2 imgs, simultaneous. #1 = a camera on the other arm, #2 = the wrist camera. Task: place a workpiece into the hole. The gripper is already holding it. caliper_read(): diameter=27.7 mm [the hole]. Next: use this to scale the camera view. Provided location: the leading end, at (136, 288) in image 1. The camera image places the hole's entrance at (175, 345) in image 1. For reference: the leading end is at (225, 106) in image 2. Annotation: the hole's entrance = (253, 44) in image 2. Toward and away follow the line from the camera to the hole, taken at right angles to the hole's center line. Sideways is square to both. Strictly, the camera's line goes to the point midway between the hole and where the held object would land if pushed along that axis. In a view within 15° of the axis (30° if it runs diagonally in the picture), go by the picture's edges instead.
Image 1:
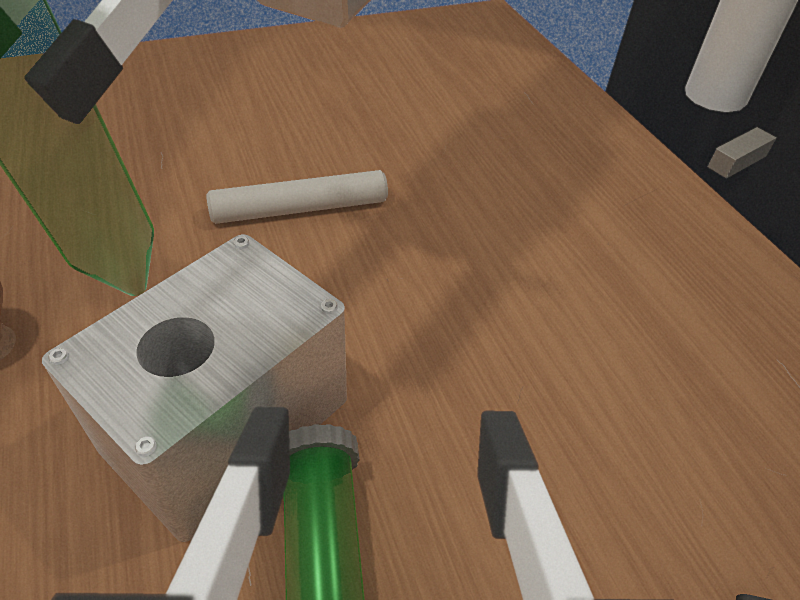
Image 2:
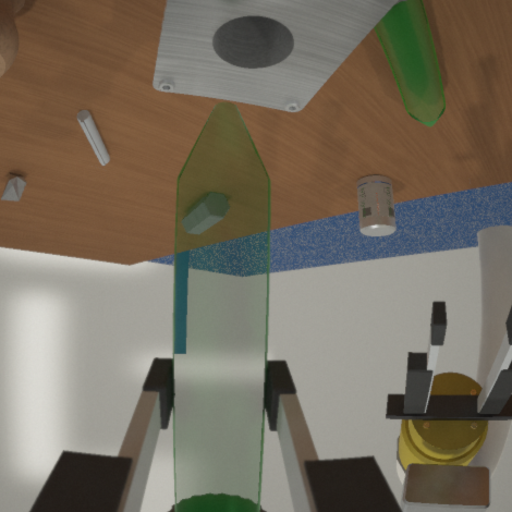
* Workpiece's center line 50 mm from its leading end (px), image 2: (221, 267)
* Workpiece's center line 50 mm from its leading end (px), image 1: (73, 178)
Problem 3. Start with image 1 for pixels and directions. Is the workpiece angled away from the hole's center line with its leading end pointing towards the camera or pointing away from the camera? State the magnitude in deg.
Away, 3.8°
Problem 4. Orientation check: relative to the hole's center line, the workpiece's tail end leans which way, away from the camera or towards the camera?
Towards
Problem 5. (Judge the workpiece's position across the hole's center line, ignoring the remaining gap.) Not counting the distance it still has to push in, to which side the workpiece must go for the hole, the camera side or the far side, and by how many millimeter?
To the camera side, 6.7 mm.
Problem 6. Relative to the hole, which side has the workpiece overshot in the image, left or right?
Left
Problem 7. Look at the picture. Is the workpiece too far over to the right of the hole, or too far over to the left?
left
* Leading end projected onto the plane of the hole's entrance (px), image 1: (155, 338)
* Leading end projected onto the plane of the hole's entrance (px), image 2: (227, 44)
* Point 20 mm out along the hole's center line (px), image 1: (163, 310)
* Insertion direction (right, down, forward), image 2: [0.02, -0.99, 0.11]
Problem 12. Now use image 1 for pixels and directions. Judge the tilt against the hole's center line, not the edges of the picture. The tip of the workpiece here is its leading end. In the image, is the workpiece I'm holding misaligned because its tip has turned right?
Yes
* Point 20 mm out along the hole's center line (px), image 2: (254, 88)
